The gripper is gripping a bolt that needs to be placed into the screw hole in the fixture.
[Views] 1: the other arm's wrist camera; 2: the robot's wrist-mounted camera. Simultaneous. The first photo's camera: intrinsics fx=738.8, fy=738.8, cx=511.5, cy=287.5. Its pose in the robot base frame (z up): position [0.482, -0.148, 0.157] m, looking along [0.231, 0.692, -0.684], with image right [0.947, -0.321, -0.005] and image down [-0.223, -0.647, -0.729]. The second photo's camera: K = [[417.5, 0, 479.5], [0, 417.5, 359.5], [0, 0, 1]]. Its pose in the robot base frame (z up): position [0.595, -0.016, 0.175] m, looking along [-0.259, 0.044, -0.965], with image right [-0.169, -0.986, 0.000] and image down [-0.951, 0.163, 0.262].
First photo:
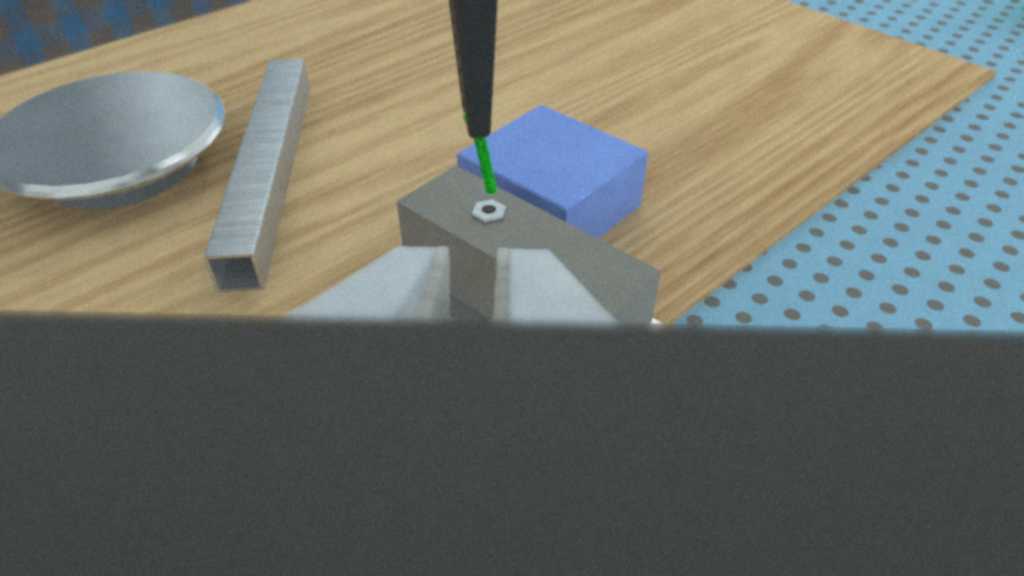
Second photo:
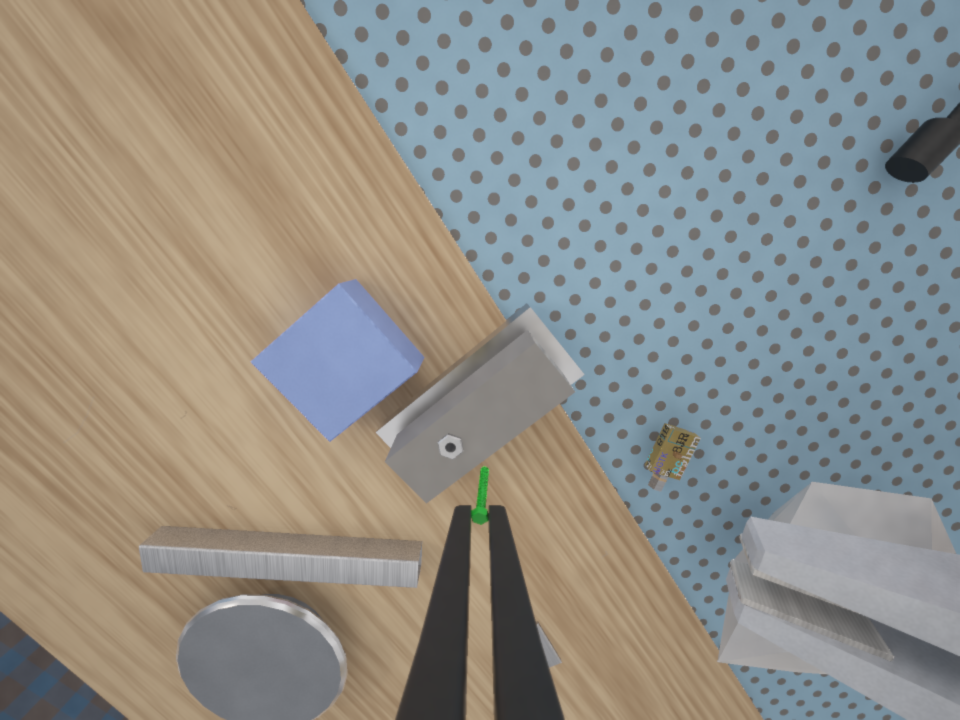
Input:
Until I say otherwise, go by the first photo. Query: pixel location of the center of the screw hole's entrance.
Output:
[488, 209]
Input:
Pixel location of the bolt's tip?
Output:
[491, 191]
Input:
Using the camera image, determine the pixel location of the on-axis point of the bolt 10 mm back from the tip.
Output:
[483, 156]
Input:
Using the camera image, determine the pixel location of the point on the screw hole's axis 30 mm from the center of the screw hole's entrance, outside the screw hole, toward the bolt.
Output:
[485, 110]
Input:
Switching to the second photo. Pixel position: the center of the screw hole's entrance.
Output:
[450, 447]
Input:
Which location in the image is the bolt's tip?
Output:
[484, 469]
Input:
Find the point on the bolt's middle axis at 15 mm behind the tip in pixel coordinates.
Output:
[481, 502]
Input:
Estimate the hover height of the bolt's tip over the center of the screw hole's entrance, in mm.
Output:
14.8
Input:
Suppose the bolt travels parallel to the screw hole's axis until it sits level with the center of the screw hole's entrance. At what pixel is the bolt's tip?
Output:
[484, 449]
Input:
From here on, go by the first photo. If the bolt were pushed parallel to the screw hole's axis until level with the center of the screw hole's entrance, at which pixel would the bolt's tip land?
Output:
[493, 238]
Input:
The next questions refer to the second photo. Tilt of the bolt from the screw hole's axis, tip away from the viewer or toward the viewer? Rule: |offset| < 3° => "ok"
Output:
toward
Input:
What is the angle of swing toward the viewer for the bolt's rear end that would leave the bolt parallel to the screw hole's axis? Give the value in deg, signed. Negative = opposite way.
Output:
9
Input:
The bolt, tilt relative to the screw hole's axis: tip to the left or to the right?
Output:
right
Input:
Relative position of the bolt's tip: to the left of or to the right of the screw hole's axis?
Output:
right
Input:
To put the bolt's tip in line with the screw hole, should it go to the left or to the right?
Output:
left
